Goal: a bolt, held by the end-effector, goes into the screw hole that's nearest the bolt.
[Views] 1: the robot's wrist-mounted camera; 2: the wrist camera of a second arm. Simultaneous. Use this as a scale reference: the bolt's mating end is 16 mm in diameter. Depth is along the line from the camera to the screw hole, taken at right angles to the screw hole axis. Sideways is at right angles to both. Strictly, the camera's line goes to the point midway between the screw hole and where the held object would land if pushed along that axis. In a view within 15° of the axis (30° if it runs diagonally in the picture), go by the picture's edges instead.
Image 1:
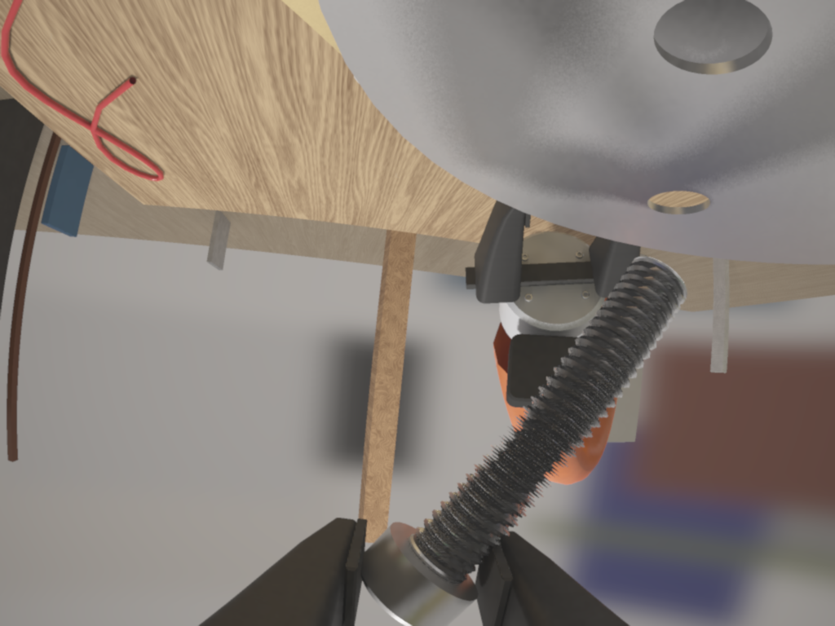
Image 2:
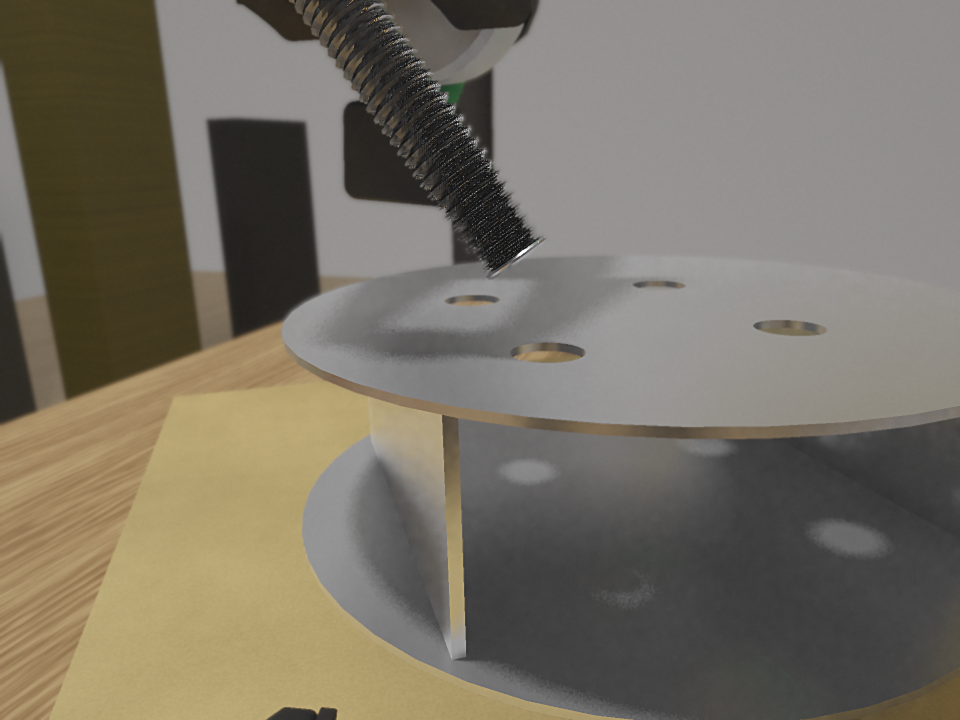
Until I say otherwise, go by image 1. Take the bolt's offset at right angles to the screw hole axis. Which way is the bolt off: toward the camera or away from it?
Toward the camera, 4 mm.
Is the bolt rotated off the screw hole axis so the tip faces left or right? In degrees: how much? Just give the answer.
Right, 28°
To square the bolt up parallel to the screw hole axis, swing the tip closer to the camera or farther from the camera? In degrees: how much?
Closer, 21°
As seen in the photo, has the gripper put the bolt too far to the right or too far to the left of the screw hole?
It has put it too far to the left.
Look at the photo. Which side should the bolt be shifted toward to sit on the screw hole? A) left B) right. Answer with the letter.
B
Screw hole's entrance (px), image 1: x=679, y=203
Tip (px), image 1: x=660, y=278
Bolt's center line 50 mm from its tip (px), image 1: x=530, y=455
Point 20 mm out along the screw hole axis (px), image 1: x=681, y=283
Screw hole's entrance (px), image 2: x=547, y=352
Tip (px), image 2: x=518, y=261
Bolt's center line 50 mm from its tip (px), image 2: x=377, y=58
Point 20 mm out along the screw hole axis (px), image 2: x=547, y=259
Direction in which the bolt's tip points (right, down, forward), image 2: [0.58, 0.81, 0.10]
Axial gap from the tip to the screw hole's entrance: 20 mm
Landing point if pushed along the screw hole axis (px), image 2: x=519, y=351
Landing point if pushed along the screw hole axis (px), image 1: x=658, y=198
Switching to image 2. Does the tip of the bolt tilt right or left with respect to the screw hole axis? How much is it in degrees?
Right, 34°
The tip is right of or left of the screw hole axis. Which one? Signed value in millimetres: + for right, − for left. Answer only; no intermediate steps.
-6
